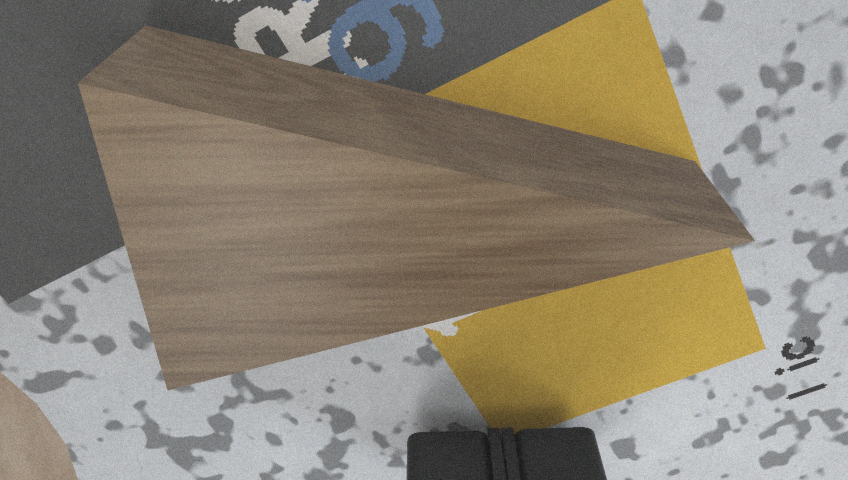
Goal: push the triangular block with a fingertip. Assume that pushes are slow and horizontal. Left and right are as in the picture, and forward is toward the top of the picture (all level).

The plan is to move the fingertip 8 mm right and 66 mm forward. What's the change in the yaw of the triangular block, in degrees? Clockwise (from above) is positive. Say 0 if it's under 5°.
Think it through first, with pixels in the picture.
The push goes from (499, 455) to (605, 42).
In the picture, it goes mostly up.
The center of mass is at (344, 207). Projected to the push's height, it's at (348, 186).
The push's line passes right of the center of mass.
Pushing up, right of the center of mass, turns it counterclockwise.
Answer: -44
